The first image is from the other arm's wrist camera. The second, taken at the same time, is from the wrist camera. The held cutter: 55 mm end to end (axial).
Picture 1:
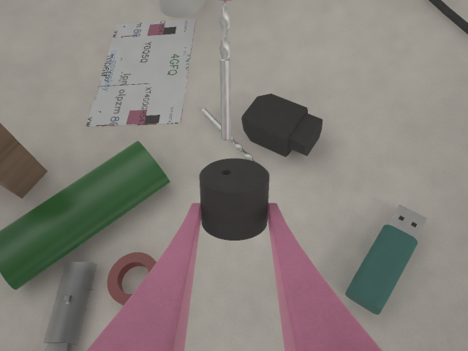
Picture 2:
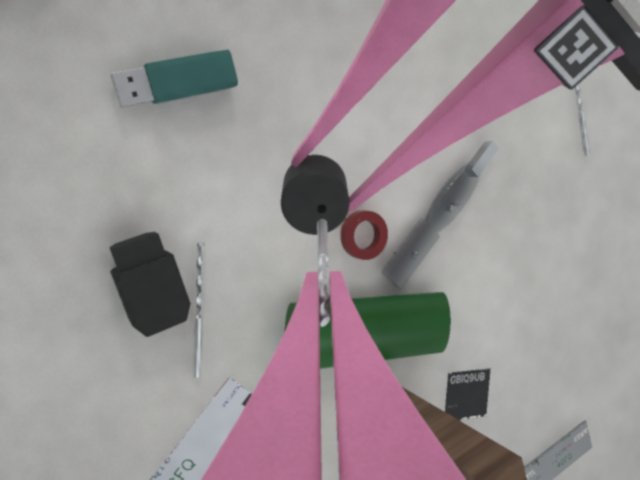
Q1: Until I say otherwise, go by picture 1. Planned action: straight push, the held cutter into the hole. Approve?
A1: Yes. It's lined up and straight, so push it straight in.
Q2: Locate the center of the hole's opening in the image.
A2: (226, 172)
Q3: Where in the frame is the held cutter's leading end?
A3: (225, 138)
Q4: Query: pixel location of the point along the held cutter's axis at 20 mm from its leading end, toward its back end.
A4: (225, 75)
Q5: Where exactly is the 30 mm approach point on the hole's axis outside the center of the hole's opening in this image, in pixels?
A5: (225, 82)
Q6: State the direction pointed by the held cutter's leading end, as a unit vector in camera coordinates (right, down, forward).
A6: [0.00, 0.88, 0.47]
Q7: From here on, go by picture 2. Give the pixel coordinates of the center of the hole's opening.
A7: (321, 208)
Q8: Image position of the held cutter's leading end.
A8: (322, 223)
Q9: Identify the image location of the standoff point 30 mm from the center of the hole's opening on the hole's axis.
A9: (322, 248)
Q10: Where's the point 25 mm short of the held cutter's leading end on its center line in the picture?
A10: (323, 259)
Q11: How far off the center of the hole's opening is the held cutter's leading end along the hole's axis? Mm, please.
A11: 11.9 mm
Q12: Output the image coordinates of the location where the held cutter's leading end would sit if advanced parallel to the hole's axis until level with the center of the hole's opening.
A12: (321, 208)
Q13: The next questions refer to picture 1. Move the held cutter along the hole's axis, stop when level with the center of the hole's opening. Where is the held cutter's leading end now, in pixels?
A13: (226, 172)
